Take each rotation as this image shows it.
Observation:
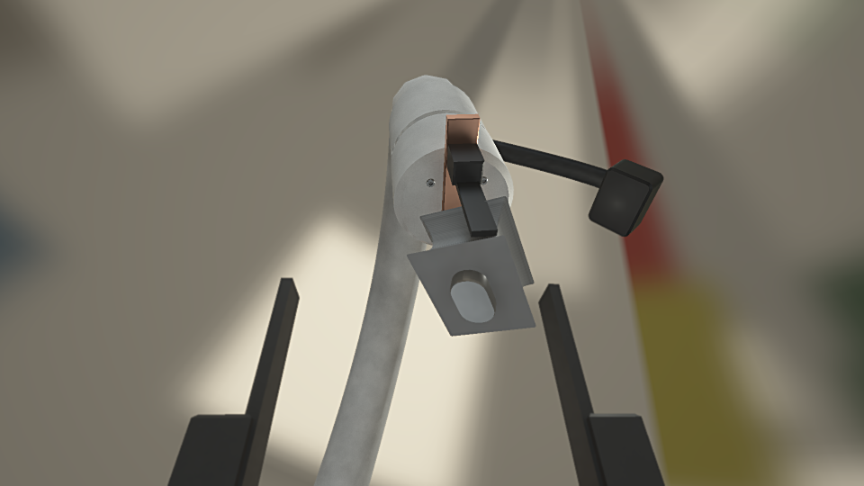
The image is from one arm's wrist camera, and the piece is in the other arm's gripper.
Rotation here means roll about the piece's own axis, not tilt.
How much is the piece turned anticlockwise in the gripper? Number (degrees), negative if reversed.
+23
